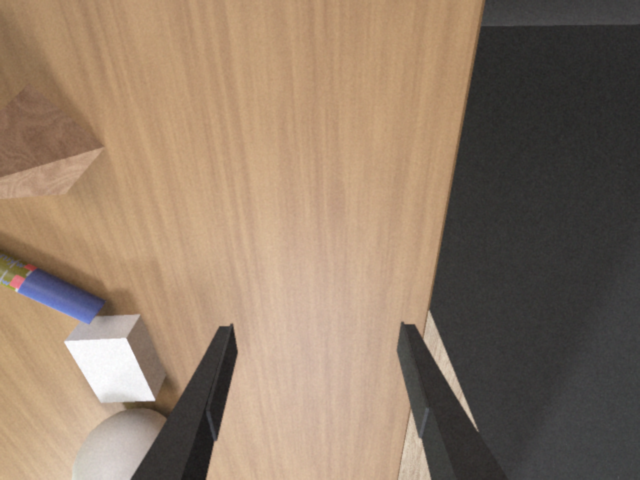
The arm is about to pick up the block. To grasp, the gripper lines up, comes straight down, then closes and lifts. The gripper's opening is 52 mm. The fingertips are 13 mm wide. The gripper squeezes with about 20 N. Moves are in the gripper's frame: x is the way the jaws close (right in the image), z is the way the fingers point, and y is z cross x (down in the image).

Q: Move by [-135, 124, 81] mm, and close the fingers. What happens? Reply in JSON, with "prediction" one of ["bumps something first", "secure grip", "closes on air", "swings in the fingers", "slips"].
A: {"prediction": "secure grip"}

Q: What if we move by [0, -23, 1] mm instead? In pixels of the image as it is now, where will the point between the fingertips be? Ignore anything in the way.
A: [316, 278]

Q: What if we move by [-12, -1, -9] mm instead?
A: [275, 357]

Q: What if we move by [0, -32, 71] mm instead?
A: [315, 165]

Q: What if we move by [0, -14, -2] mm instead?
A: [317, 309]
